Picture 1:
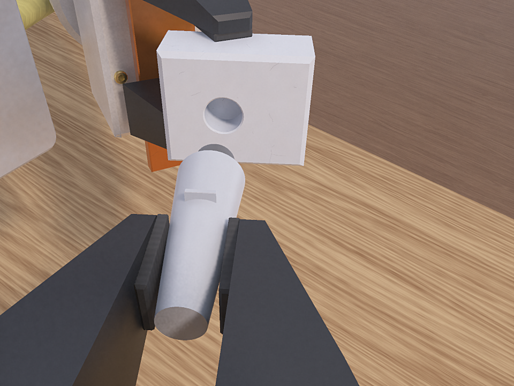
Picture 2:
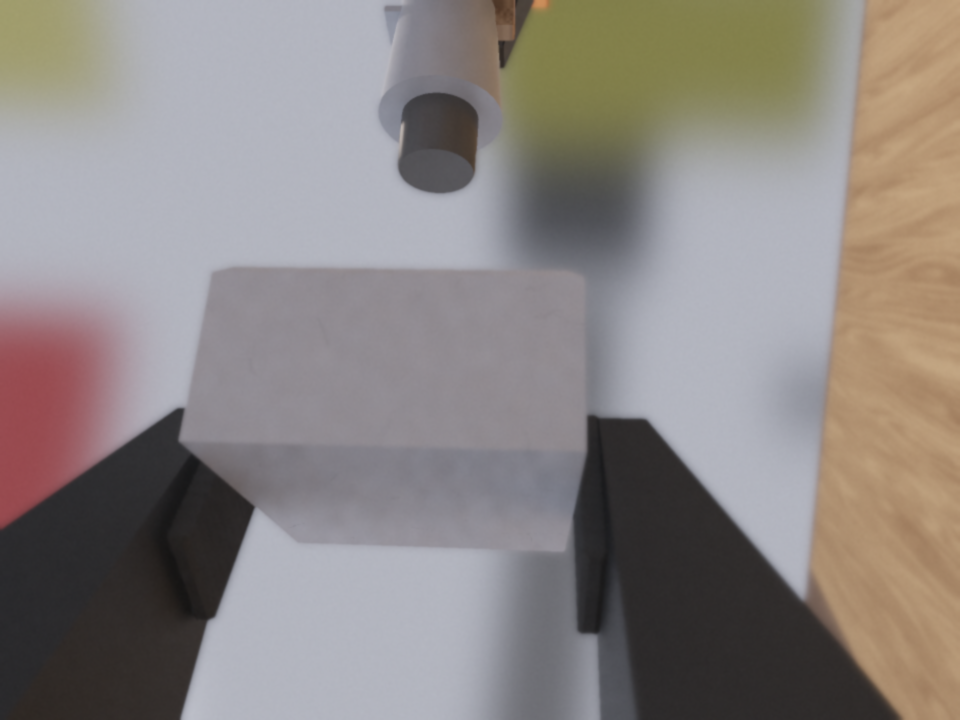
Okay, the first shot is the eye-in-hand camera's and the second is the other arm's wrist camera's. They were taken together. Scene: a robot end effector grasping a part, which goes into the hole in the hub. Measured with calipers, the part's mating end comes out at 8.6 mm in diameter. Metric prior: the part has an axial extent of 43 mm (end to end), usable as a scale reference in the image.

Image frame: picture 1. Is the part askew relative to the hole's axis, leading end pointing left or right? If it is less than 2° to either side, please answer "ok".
ok
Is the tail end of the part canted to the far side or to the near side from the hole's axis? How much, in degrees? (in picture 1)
Far side, 0.4°
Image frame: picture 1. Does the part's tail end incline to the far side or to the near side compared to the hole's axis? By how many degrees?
Far side, 0.4°
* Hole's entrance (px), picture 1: [223, 116]
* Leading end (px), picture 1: [215, 159]
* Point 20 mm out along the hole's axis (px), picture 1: [214, 159]
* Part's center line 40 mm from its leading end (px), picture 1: [184, 307]
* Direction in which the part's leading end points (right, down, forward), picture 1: [0.04, -0.61, 0.79]
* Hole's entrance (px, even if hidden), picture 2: [422, 340]
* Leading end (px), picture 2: [436, 172]
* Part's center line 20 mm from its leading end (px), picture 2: [447, 30]
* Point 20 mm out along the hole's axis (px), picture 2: [435, 173]
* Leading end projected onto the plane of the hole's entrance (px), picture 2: [423, 341]
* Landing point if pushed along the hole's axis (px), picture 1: [223, 116]
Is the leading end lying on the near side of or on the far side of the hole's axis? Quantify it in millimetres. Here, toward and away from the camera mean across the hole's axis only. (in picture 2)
Far side, 0.1 mm
